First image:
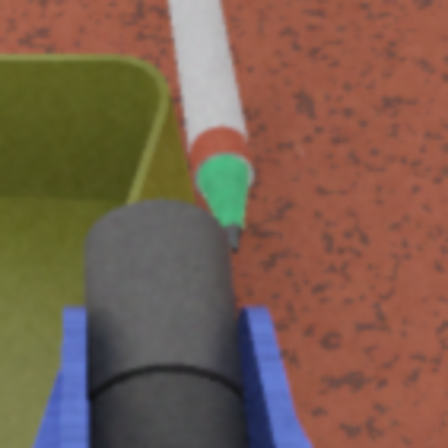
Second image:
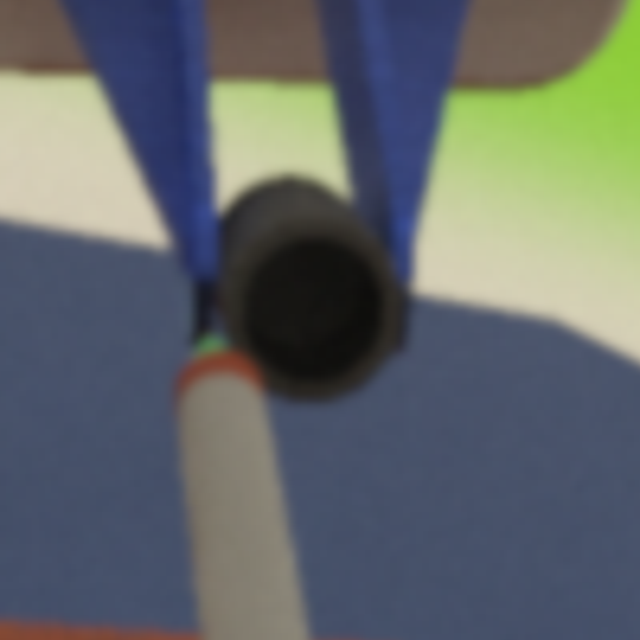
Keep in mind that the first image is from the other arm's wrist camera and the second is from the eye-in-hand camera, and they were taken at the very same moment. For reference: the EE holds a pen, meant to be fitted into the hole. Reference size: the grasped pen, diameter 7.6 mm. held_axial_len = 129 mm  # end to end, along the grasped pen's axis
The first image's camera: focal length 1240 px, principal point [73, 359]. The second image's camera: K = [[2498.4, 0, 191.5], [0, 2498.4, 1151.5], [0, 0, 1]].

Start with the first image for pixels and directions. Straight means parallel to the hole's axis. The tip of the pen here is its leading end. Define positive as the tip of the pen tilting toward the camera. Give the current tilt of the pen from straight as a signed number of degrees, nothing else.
9.5
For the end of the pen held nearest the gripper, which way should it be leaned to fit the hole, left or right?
right
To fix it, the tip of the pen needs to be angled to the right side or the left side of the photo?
It needs to be angled to the left side.
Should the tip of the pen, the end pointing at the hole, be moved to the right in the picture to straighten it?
No
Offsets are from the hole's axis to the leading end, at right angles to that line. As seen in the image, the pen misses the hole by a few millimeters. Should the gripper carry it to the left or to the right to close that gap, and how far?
To the left, 9.3 mm
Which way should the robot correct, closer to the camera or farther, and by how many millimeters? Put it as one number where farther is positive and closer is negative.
-3.5 mm
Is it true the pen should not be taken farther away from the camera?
Yes
